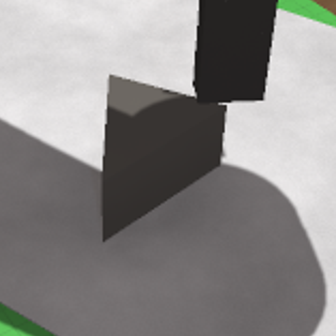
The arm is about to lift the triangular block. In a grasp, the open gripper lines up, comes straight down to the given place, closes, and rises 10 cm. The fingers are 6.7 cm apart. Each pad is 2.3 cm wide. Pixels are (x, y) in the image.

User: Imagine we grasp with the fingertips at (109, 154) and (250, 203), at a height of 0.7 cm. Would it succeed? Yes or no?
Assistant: No
